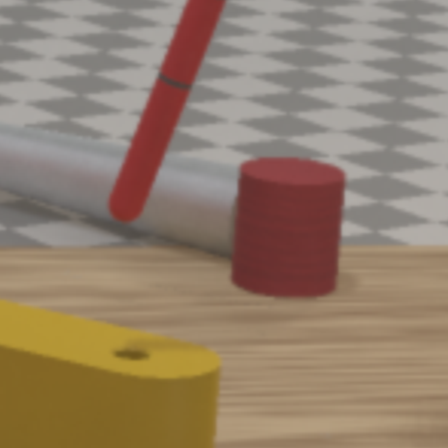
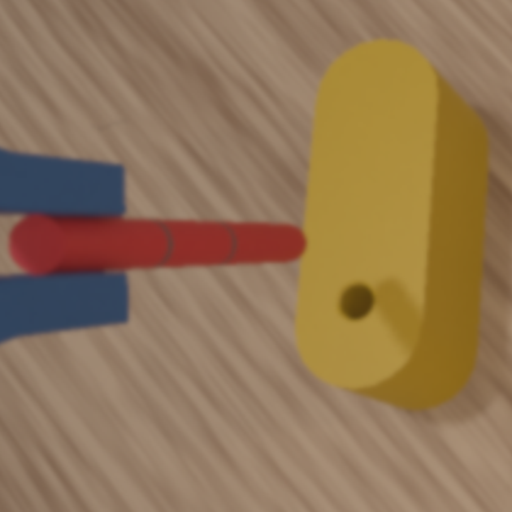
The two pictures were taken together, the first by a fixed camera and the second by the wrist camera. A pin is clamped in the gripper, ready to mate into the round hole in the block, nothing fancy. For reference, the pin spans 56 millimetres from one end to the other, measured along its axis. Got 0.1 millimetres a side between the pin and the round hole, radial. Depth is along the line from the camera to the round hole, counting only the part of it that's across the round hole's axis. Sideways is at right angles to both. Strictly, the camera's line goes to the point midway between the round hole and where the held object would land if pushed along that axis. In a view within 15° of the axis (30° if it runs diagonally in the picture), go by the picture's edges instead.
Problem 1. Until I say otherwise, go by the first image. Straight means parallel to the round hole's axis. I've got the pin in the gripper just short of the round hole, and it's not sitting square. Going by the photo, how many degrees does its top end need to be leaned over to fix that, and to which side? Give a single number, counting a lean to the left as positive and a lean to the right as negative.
17°
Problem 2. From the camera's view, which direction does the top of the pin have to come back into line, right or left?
Left
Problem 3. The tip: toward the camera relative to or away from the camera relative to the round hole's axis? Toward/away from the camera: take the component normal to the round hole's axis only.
Away
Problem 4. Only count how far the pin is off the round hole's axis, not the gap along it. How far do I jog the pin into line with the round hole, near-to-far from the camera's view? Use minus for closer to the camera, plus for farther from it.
-1.7 mm
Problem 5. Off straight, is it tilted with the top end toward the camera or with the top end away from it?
Top toward
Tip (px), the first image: (119, 220)
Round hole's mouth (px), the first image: (131, 353)
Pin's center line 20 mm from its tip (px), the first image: (167, 98)
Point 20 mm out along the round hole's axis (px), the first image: (140, 223)
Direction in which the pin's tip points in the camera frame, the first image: [-0.33, 0.88, 0.33]
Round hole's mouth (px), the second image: (355, 301)
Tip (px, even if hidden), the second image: (294, 242)
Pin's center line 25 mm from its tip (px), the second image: (204, 243)
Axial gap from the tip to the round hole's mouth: 19.8 mm
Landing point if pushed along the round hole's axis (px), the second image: (358, 278)
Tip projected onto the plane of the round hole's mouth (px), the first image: (110, 348)
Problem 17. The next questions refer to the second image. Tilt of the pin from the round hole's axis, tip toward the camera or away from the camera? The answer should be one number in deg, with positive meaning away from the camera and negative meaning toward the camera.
12
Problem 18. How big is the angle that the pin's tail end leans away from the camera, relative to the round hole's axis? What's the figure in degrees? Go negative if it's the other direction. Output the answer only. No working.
-12
